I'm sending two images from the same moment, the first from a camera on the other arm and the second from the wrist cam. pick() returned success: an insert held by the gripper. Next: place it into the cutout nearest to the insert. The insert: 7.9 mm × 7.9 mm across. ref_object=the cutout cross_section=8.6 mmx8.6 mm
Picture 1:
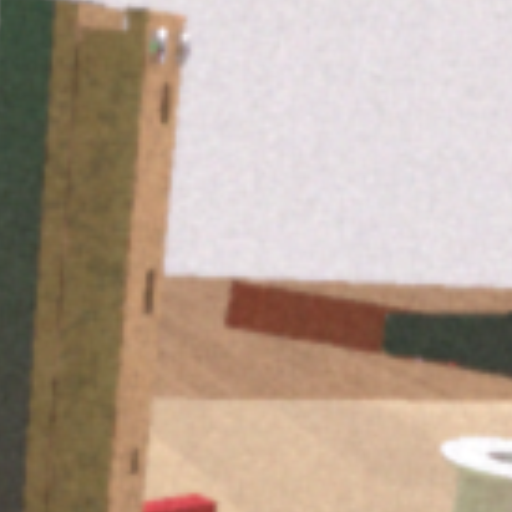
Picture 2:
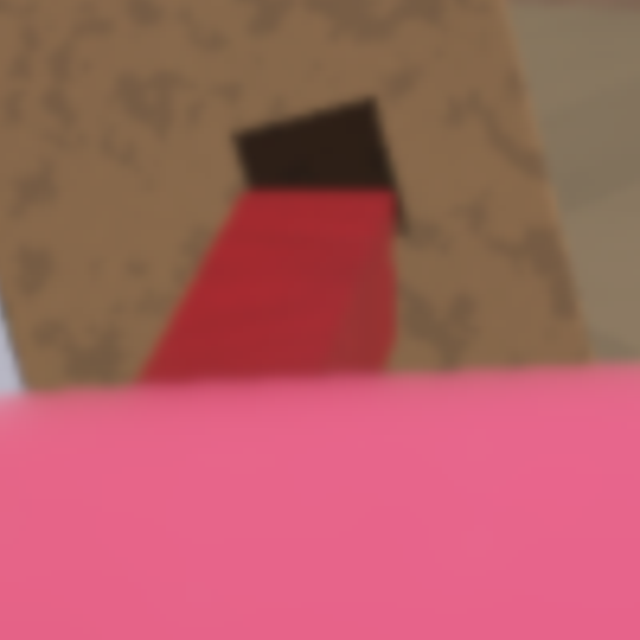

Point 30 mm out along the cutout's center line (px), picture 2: (362, 343)
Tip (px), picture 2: (320, 262)

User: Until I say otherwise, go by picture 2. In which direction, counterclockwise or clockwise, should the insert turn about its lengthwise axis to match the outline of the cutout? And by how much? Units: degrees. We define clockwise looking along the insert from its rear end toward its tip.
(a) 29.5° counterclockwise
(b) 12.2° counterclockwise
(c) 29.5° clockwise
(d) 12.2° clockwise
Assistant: b

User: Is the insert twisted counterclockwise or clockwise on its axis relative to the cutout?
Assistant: Clockwise

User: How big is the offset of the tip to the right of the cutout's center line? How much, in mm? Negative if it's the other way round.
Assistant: -1.0

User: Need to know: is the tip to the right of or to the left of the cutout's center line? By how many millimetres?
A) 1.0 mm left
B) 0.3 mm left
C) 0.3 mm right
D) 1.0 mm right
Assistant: A
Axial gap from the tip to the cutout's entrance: 15.2 mm
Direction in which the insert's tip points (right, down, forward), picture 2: [0.19, -0.27, 0.94]
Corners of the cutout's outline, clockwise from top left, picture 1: (146, 272), (156, 266), (151, 314), (142, 322)
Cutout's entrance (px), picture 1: (149, 294)
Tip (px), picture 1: (235, 305)
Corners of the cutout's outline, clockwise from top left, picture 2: (229, 132), (375, 94), (411, 234), (267, 272)
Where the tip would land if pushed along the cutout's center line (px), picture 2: (303, 188)
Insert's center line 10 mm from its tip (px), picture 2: (290, 330)
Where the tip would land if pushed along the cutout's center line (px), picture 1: (147, 294)

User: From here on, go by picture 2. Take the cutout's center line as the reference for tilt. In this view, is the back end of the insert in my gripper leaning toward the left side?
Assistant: Yes

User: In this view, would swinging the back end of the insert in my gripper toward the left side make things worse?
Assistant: Yes
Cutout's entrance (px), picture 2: (321, 184)

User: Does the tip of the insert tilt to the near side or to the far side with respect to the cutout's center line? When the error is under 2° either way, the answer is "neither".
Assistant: neither

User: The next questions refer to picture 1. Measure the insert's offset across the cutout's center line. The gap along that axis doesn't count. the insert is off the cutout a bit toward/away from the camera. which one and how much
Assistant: toward, 1.0 mm
